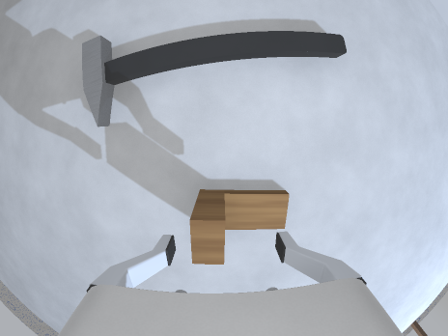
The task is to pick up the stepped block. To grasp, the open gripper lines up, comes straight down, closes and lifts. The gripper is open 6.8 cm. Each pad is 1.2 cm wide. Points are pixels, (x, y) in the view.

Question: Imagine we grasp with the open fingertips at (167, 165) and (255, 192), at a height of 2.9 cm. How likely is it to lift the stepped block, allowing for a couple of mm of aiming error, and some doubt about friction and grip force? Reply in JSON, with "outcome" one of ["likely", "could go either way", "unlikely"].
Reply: {"outcome": "unlikely"}
